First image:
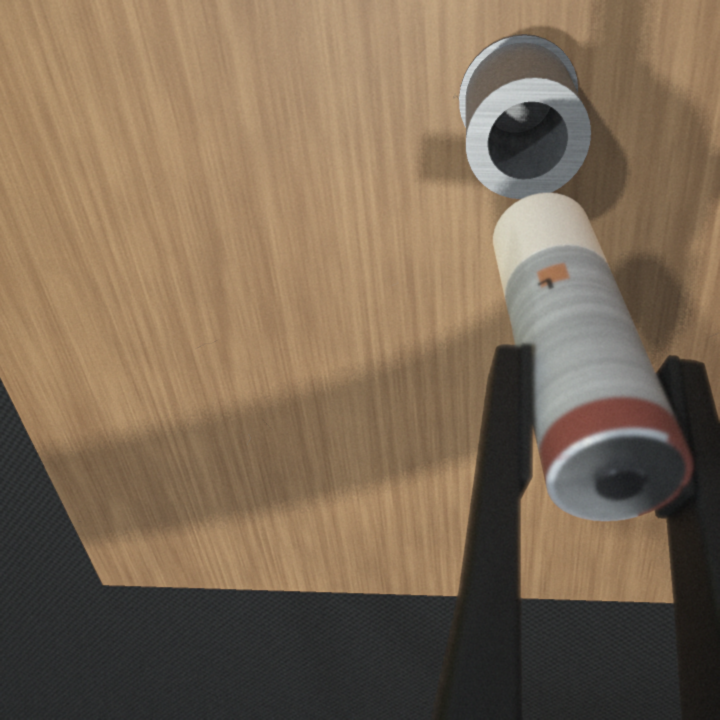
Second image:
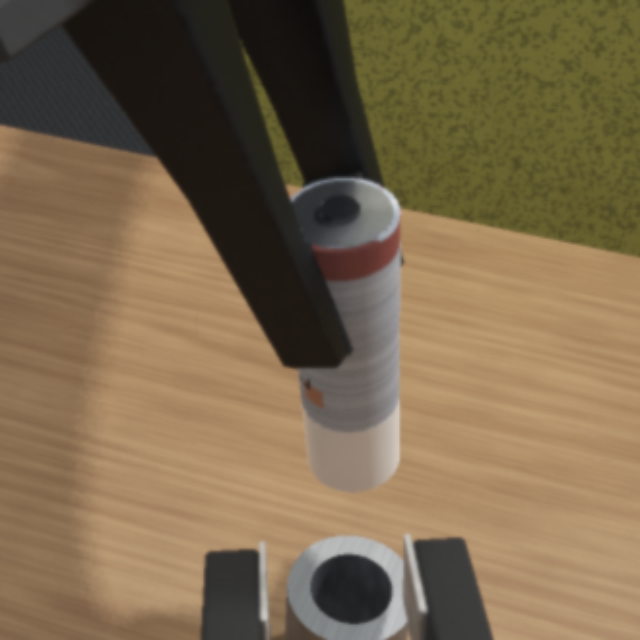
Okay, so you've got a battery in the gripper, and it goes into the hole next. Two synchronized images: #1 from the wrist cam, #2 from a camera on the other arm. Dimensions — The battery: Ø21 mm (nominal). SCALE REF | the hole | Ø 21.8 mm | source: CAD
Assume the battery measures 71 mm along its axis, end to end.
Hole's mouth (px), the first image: (527, 141)
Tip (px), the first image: (540, 234)
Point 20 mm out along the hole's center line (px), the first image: (533, 167)
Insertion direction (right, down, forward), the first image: [0.12, -0.58, 0.81]
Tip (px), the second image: (353, 455)
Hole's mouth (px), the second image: (351, 588)
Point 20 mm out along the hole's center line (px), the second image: (357, 542)
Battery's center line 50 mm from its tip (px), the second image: (344, 295)
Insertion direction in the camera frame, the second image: [-0.03, 0.70, 0.71]
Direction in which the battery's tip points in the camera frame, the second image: [0.08, 0.67, 0.74]
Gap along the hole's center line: 51 mm
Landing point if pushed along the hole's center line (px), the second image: (338, 581)
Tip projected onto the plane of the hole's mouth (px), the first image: (524, 155)

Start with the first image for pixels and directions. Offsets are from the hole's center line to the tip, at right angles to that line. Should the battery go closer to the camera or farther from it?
Closer

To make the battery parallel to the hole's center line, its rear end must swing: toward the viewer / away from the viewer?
Toward

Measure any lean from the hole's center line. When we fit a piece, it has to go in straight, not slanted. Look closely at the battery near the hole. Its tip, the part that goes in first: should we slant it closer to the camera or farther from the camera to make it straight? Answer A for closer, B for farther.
B

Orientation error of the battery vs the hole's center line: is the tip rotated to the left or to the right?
Left

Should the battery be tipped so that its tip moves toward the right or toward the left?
Its tip should move toward the right.

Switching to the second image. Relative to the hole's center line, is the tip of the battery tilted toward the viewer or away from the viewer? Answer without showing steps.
Away

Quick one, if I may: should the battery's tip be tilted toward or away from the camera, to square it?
Toward
